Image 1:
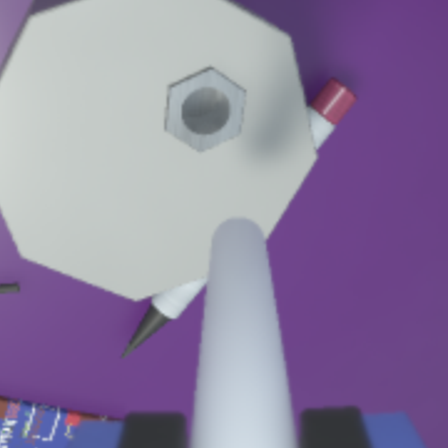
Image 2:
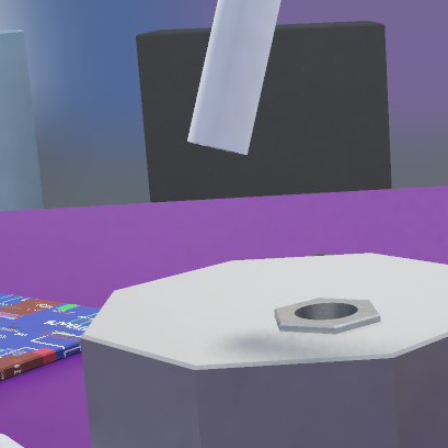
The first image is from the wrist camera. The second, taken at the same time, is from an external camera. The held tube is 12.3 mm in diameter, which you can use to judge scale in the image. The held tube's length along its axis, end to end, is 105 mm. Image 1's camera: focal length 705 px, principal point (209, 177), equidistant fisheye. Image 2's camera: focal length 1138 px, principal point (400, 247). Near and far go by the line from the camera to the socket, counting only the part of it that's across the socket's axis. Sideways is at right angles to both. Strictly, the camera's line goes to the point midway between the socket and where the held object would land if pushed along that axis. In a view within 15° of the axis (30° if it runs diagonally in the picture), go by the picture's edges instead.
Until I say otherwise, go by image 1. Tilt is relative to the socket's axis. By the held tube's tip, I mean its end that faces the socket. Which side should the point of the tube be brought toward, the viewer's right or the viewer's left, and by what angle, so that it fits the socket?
The viewer's left, 6°
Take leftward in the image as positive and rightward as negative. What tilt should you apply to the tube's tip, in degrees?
6°
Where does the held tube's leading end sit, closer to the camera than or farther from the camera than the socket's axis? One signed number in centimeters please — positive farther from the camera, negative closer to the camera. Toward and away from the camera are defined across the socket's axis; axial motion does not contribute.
1.88
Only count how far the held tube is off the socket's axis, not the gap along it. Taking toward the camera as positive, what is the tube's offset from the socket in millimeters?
-18.8 mm
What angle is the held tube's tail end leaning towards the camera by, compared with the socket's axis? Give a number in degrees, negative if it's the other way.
17
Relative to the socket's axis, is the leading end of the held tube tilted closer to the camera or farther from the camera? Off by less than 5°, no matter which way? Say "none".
farther
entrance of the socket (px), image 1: (205, 111)
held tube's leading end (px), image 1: (238, 243)
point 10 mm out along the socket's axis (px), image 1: (213, 123)
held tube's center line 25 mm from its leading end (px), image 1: (239, 278)
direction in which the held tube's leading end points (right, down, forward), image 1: [0.03, -0.19, 0.98]
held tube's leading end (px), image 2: (217, 148)
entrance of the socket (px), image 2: (326, 311)
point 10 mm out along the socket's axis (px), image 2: (323, 264)
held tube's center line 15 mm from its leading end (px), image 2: (233, 75)
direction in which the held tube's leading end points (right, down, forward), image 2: [-0.22, 0.98, 0.03]
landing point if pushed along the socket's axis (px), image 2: (229, 310)
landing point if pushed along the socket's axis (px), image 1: (208, 183)
